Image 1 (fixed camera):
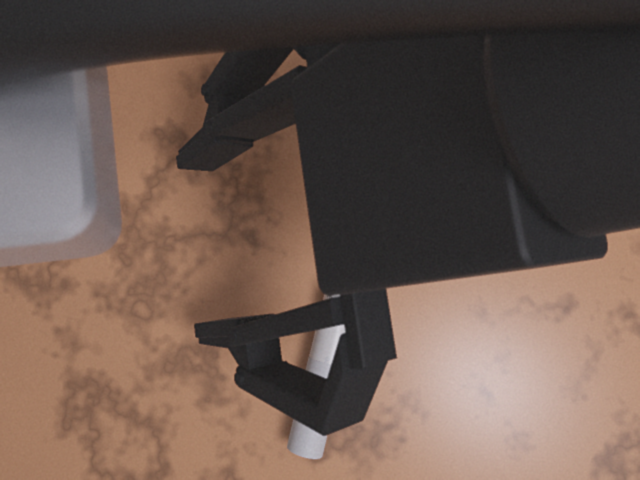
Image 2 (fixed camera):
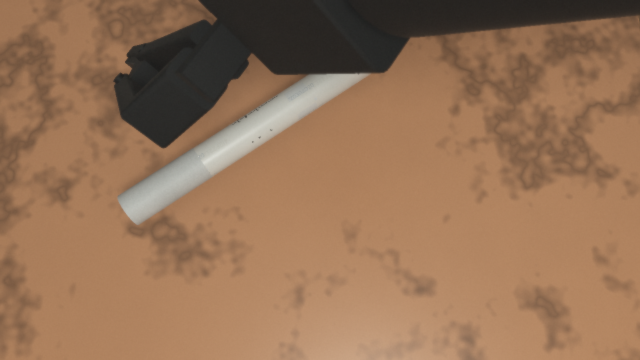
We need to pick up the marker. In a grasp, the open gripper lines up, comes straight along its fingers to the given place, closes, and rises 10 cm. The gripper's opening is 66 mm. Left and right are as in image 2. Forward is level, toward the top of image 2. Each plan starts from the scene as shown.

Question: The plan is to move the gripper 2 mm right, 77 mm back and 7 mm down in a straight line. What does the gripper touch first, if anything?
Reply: The marker

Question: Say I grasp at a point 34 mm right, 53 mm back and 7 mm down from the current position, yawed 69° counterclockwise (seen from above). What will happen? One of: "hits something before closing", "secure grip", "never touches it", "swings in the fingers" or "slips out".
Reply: secure grip

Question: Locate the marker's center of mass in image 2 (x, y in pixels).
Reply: (256, 128)

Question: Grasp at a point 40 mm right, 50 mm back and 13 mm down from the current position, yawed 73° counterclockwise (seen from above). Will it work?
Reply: Yes.

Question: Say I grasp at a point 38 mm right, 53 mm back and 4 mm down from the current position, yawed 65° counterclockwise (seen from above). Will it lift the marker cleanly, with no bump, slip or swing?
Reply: No.

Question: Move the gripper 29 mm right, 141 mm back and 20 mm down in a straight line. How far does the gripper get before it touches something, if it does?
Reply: About 39 mm
